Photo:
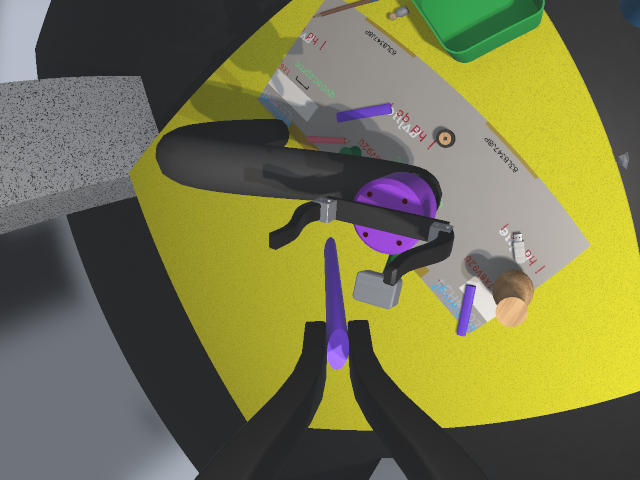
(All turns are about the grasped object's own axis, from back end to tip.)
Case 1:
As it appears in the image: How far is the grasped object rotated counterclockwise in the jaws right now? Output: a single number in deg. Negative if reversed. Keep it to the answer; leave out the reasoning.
-4
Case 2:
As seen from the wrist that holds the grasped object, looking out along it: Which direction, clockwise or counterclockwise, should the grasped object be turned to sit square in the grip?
counterclockwise
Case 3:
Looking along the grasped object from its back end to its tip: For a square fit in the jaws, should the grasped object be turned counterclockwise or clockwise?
counterclockwise
